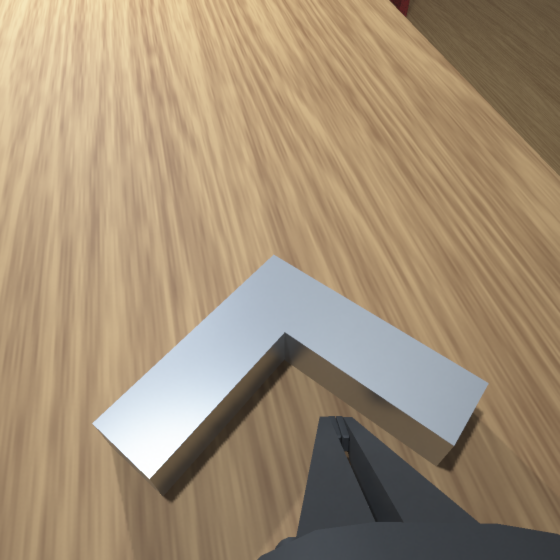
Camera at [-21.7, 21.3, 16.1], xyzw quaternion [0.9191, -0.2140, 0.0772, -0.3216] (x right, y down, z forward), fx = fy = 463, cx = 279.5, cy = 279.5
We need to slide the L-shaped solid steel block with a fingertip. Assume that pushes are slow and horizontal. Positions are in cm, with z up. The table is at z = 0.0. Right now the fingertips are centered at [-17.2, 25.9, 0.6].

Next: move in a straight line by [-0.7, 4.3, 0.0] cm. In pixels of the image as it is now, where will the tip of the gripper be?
[262, 334]

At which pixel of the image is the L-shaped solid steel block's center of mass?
[288, 365]

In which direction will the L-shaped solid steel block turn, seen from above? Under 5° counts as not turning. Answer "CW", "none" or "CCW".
none

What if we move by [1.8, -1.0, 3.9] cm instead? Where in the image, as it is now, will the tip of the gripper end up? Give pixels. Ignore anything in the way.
[424, 373]

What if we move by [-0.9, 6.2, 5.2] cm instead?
[228, 205]

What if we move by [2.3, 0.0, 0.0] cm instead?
[391, 394]

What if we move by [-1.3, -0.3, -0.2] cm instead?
[307, 449]
